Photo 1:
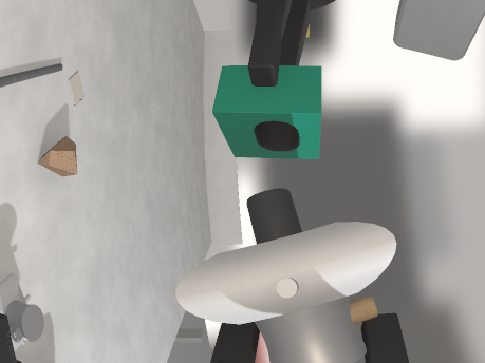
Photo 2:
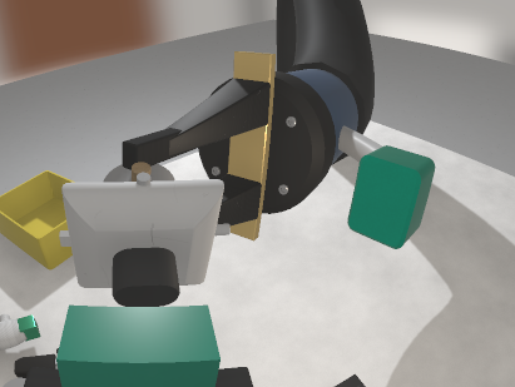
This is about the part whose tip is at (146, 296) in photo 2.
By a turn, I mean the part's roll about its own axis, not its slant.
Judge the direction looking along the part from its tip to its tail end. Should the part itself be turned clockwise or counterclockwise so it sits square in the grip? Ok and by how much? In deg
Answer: 0°
